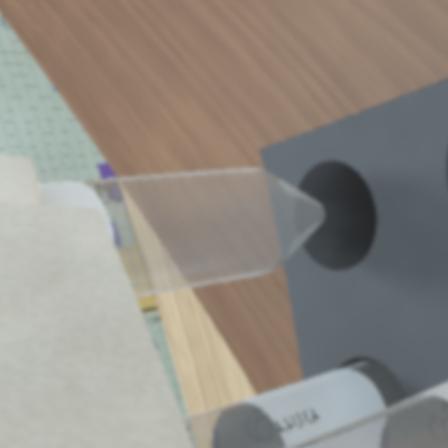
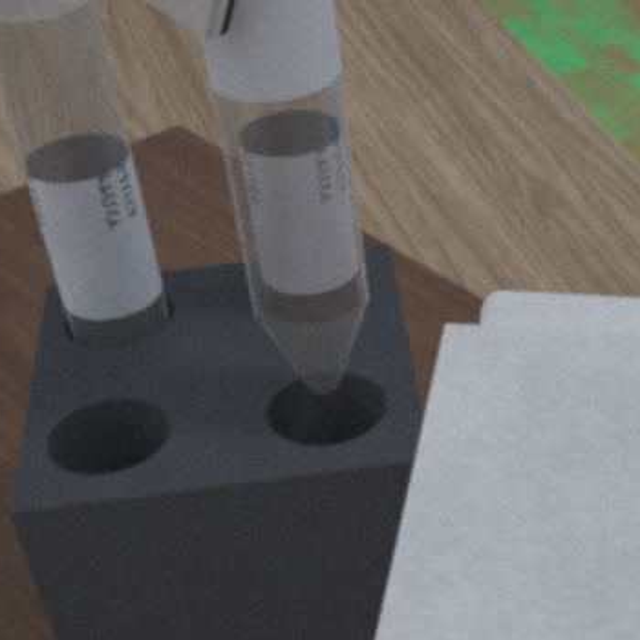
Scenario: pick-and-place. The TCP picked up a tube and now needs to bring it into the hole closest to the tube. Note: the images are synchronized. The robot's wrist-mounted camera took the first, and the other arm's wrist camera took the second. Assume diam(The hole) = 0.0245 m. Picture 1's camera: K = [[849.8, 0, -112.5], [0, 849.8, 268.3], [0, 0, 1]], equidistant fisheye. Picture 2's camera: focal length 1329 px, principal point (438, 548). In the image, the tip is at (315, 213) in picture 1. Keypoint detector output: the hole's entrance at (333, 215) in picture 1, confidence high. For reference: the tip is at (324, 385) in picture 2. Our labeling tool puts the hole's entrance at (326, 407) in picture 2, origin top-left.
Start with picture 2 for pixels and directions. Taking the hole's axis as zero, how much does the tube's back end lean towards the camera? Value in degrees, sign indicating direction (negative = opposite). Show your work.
If it were straight, the tube would be seen about 55° from end-on
It's seen about 54° from end-on
Its back end leans 55 - 54 = 1° towards the camera, so its tip points away from the camera
So: 1

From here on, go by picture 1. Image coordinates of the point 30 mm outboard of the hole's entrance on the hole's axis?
(241, 229)

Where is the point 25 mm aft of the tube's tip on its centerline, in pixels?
(236, 223)

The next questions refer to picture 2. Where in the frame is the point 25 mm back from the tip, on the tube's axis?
(307, 276)

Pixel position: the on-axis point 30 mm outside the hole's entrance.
(307, 277)

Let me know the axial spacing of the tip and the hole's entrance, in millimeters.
6.1

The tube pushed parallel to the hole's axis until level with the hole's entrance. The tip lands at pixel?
(327, 410)

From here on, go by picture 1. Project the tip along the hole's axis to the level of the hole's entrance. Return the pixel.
(332, 211)

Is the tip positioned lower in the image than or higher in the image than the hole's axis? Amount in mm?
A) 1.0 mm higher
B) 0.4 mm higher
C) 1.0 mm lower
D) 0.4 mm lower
A

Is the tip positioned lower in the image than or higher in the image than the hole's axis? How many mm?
1.0 mm higher
